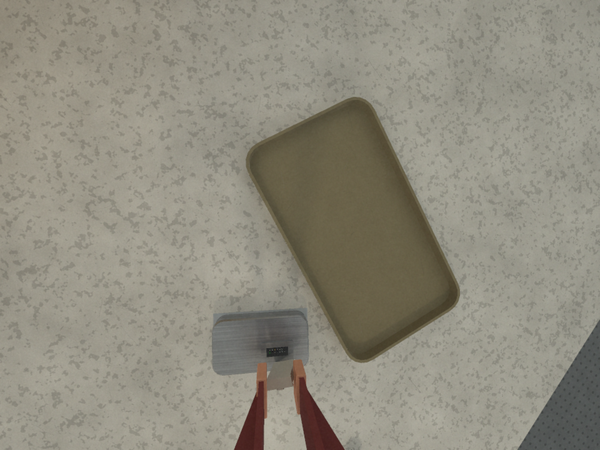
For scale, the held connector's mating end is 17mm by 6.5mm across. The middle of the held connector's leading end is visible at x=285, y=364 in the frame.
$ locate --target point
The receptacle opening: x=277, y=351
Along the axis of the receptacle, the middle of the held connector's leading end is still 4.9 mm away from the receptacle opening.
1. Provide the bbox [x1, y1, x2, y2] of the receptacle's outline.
[266, 346, 288, 357]
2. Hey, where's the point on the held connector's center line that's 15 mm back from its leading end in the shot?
x=281, y=375
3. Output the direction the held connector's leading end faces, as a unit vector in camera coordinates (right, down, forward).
[0.12, 0.05, 0.99]
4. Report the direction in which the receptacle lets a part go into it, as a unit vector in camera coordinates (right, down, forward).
[-0.13, 0.05, 0.99]
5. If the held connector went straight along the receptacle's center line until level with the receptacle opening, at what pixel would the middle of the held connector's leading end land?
x=284, y=361
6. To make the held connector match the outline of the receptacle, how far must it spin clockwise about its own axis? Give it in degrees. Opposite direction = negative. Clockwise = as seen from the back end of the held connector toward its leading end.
+12
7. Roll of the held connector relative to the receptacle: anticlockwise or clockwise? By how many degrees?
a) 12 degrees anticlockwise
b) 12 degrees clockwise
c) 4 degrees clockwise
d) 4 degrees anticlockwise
a
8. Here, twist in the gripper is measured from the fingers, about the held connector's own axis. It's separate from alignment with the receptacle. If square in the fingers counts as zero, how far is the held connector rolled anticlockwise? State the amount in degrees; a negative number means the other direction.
+12
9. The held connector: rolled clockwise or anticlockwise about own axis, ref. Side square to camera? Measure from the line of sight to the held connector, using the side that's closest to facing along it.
anticlockwise
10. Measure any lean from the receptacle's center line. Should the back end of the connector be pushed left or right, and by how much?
Right, 14°
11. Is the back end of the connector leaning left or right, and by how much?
Left, 14°
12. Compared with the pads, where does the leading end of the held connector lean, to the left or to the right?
right
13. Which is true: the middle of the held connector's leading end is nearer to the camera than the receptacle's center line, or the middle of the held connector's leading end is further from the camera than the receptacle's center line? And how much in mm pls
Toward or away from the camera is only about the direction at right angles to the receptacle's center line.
9 mm further
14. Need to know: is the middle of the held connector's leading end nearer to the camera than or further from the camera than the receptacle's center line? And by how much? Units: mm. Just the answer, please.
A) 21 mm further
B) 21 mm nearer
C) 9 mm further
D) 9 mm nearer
C
